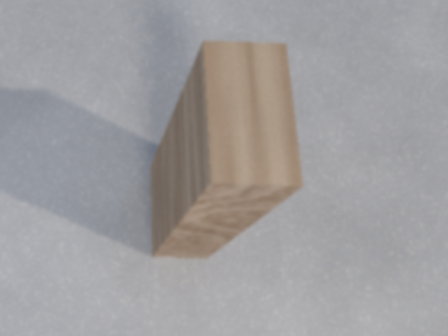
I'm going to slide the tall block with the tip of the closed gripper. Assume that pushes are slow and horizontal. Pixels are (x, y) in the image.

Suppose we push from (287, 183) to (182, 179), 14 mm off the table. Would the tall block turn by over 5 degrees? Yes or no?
Yes
